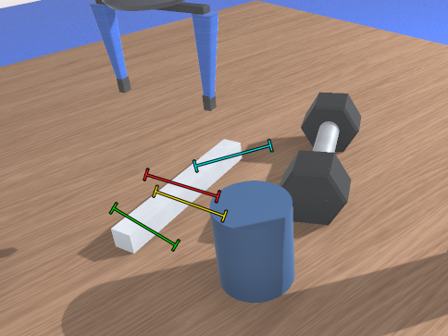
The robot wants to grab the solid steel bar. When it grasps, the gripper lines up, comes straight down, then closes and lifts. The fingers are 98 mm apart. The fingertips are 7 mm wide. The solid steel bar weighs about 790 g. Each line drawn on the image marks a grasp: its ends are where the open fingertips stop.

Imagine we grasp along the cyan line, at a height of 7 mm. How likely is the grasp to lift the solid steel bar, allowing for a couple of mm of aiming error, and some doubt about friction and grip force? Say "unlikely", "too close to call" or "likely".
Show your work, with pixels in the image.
Open fingertips: (195, 166) and (270, 145)
Way in: clear.
The fingers overlap it by 15 mm from their tips.
They meet a corner or a slope.
That's too steep for friction to hold.
Answer: unlikely
